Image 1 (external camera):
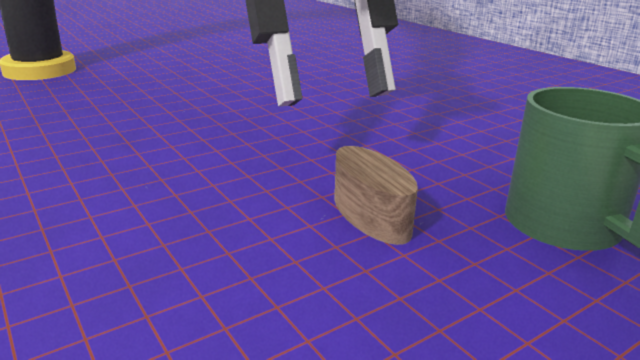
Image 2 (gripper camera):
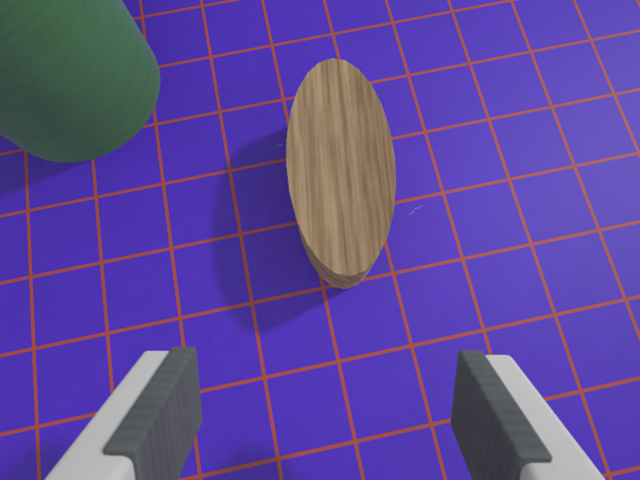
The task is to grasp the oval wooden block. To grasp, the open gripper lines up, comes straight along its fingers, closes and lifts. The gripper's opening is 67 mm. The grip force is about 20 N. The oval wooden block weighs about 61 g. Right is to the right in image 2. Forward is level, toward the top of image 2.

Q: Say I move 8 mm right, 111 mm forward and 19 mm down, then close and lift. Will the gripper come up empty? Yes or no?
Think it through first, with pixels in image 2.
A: Open fingertips: [256, 67] and [436, 67]
Their height above the table: 45 mm
Way in: clear.
Between the pads: nothing. They close 3 mm short of it.
Answer: Yes
